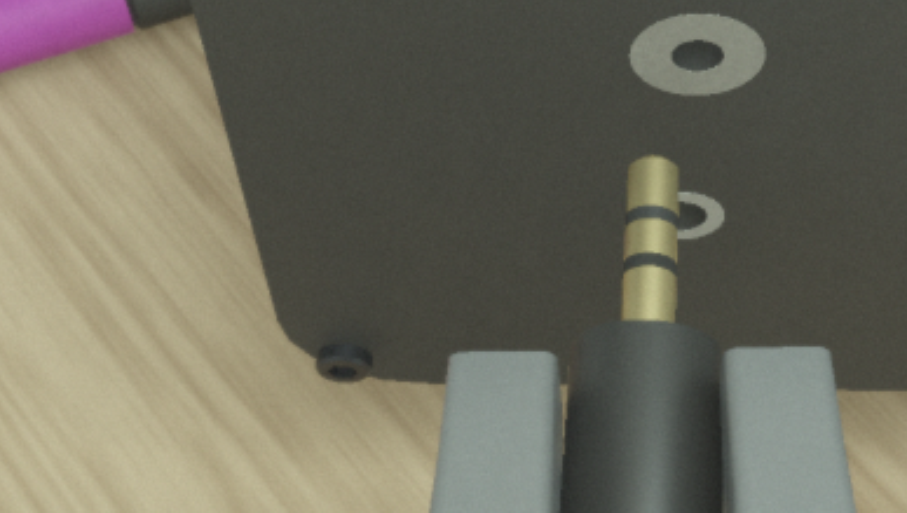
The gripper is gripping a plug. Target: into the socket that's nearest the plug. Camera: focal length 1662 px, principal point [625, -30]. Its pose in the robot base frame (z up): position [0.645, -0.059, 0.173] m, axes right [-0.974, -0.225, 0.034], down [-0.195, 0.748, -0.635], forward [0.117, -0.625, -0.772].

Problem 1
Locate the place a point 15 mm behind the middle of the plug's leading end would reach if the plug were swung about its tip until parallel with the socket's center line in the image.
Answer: [655, 365]

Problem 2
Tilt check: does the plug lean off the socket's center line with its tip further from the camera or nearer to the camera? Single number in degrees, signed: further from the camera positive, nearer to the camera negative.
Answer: -1

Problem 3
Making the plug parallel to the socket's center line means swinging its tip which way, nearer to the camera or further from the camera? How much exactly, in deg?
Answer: further, 1°

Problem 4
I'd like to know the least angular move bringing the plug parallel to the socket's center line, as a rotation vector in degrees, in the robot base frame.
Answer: [2, 0, 2]

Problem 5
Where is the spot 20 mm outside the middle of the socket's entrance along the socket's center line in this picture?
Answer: [705, 303]

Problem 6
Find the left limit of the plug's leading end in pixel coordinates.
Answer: [636, 164]

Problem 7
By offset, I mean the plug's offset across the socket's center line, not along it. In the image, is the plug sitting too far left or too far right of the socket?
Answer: Left

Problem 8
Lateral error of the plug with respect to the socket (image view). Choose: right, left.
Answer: Left

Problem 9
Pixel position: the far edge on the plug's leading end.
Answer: [654, 173]

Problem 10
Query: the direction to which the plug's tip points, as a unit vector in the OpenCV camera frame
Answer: [0.04, -0.79, 0.61]

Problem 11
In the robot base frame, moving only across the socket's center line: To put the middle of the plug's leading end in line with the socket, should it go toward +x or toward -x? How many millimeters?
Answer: -x, 3 mm

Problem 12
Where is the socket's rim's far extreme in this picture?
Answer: [697, 71]

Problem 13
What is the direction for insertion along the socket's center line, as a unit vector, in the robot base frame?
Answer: [0.22, -0.97, 0.00]

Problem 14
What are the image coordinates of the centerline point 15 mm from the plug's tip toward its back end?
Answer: [646, 368]

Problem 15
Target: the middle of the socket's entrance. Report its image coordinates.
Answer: [697, 55]

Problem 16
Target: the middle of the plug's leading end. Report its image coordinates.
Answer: [653, 164]

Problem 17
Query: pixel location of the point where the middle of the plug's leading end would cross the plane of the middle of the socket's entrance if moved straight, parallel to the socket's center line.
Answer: [652, 53]

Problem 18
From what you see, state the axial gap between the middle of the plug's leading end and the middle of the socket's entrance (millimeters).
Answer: 10 mm

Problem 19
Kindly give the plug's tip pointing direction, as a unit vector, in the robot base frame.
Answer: [0.19, -0.98, 0.03]
